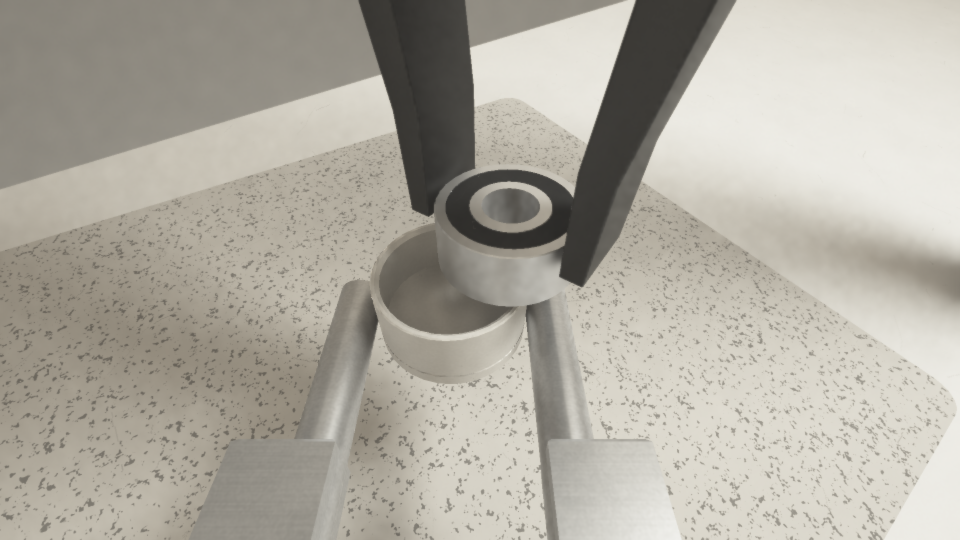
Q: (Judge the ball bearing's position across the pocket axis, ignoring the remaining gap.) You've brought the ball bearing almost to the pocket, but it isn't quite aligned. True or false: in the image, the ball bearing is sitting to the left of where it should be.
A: False

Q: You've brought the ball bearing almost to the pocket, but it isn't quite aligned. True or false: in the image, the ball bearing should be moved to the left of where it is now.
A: True

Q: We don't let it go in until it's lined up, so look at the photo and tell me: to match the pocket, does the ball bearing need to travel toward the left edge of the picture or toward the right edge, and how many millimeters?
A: Toward the left edge, 16.8 mm

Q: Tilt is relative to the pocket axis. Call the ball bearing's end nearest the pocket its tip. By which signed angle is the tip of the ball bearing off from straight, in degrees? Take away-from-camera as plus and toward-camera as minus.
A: -2°

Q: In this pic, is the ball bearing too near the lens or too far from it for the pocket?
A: Too far

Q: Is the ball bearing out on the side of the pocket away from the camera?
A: Yes
